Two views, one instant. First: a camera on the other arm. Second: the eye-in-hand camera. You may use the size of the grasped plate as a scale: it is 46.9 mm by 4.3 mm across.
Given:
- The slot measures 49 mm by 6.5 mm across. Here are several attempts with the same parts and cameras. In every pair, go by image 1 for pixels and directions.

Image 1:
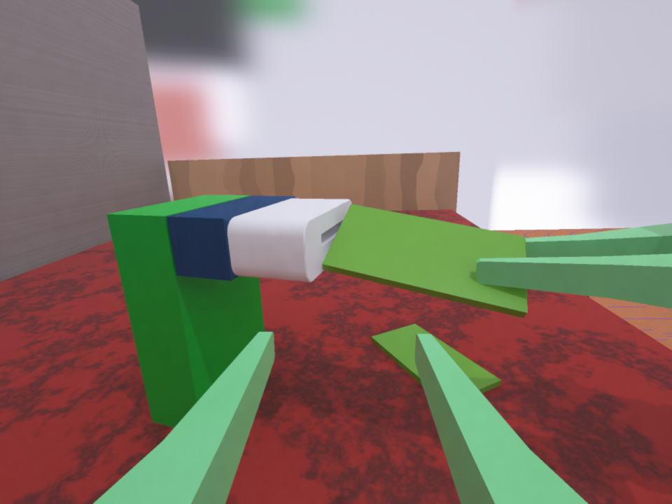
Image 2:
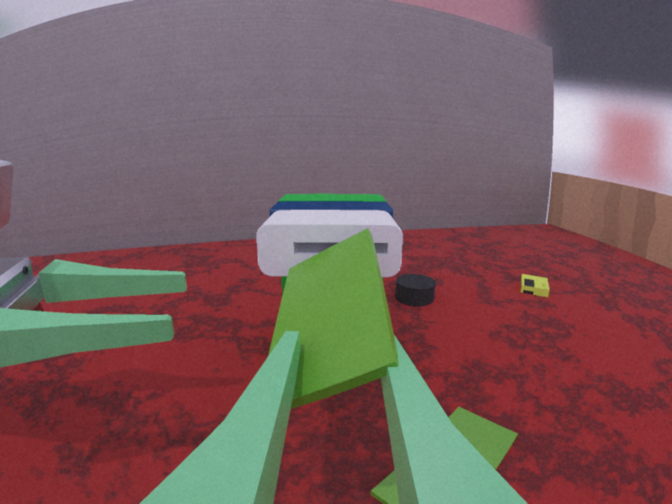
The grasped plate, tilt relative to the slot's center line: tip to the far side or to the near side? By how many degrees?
near side, 3°
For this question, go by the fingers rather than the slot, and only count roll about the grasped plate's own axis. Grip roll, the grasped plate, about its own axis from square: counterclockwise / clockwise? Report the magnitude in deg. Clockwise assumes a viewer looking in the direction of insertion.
counterclockwise, 30°
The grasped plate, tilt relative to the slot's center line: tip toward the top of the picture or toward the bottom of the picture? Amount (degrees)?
up, 9°
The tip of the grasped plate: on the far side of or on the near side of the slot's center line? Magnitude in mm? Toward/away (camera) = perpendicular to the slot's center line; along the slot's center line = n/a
near side, 5 mm
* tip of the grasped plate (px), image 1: [337, 234]
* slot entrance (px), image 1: [337, 229]
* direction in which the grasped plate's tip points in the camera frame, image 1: [-0.94, -0.21, 0.25]

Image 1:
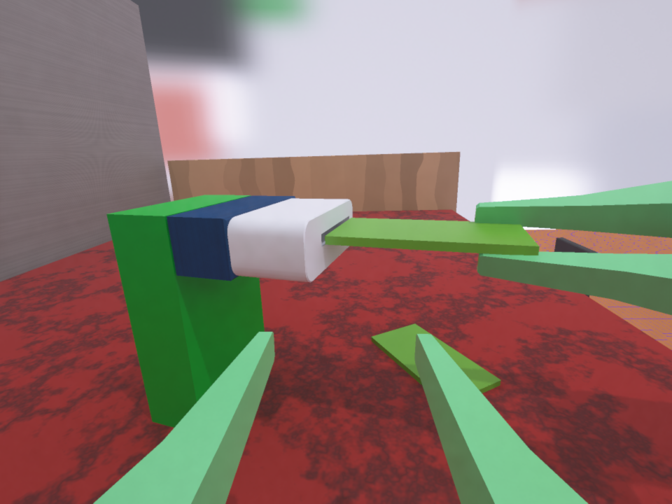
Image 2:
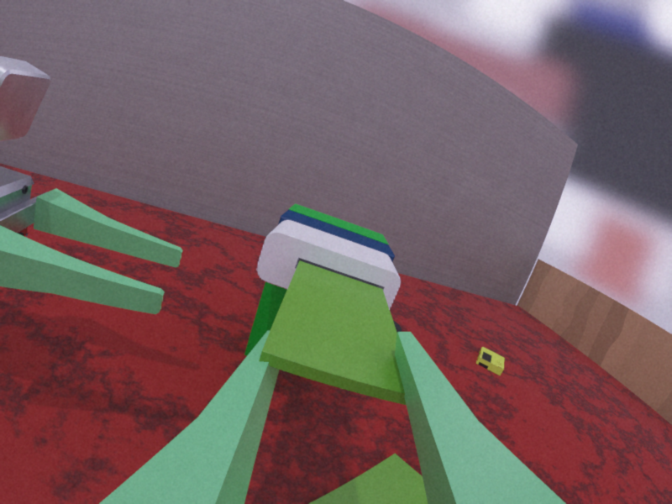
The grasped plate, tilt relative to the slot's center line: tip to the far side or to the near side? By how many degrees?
0°
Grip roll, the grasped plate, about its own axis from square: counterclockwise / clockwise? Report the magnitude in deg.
clockwise, 19°
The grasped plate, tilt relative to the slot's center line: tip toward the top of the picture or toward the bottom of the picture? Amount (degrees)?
0°
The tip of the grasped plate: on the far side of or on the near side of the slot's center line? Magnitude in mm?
0 mm
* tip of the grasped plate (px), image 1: [339, 229]
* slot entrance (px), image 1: [337, 229]
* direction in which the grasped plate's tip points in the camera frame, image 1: [-0.95, -0.06, 0.30]
